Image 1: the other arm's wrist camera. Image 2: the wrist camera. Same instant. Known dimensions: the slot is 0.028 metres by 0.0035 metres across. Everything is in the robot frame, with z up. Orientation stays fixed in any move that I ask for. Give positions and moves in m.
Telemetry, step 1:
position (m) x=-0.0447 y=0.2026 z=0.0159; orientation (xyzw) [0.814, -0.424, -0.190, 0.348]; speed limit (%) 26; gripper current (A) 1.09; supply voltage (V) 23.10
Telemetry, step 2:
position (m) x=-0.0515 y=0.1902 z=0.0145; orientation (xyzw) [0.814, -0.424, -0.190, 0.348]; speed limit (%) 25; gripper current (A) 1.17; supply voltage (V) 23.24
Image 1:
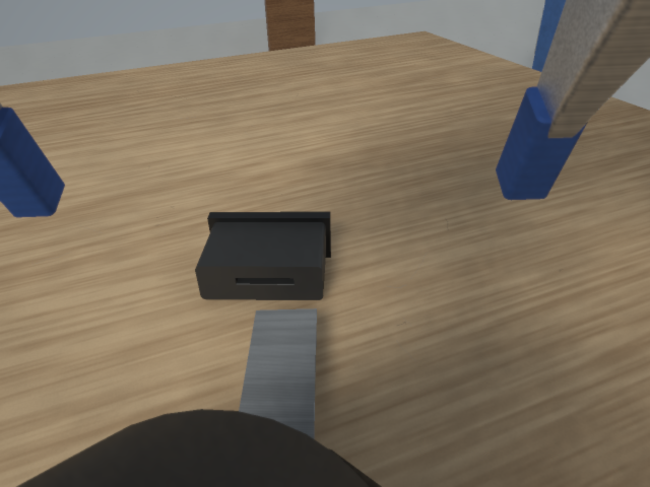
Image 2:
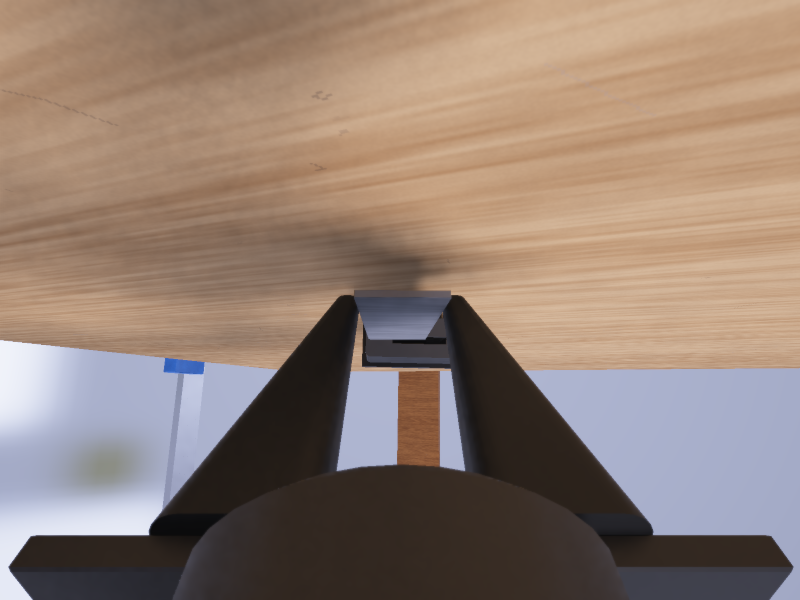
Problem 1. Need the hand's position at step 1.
x=-0.0447 y=0.2026 z=0.0159
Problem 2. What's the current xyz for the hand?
x=-0.0515 y=0.1902 z=0.0145
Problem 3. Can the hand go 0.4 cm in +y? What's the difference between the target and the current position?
x=0.0000 y=0.0040 z=0.0000
